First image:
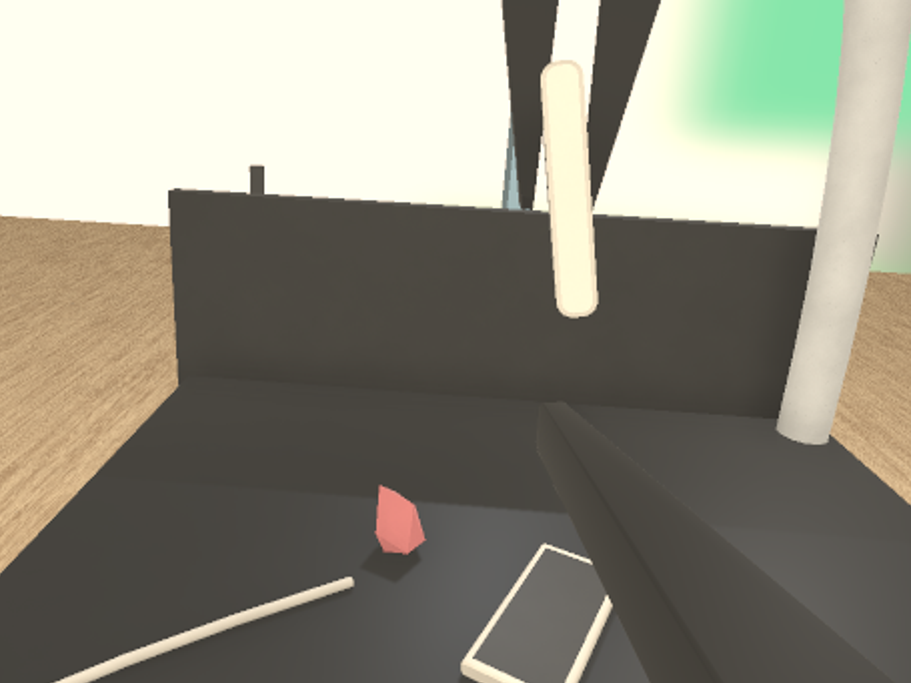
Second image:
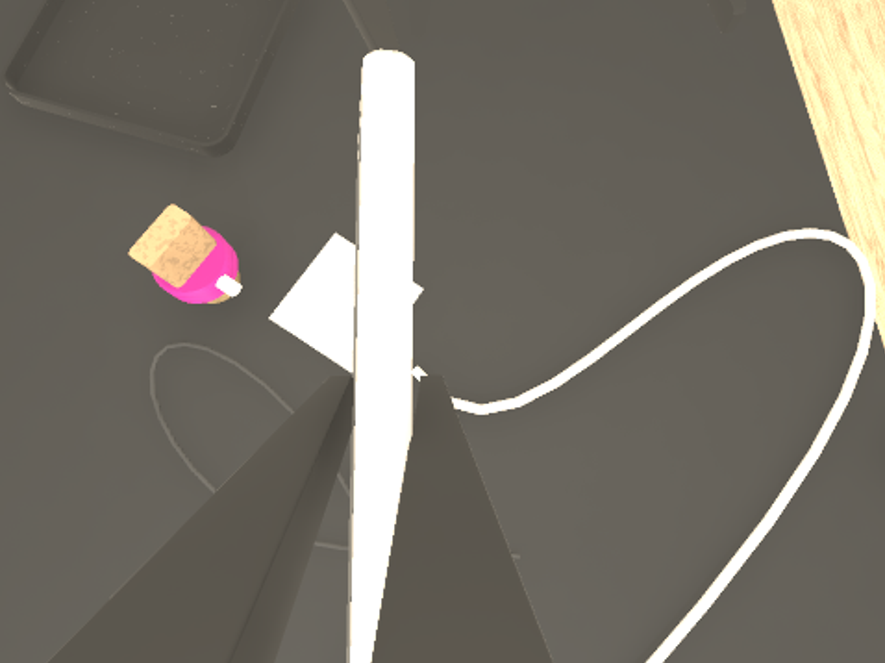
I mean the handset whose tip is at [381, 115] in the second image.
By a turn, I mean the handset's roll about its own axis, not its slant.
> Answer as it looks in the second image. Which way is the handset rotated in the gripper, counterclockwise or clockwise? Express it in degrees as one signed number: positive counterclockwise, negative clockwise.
-11
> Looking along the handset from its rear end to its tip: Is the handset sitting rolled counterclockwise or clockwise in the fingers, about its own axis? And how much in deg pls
clockwise, 11 degrees
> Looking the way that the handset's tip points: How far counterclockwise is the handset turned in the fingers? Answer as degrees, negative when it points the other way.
-11
